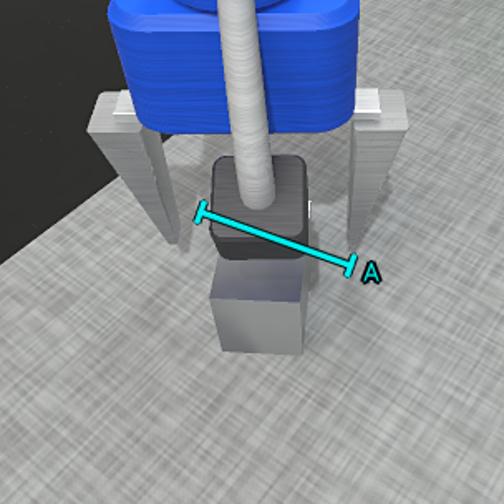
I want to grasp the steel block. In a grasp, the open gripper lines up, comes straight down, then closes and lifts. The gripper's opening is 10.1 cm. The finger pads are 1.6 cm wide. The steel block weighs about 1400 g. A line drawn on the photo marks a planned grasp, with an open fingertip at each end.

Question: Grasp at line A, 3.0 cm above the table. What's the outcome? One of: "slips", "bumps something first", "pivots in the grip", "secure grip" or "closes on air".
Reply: pivots in the grip
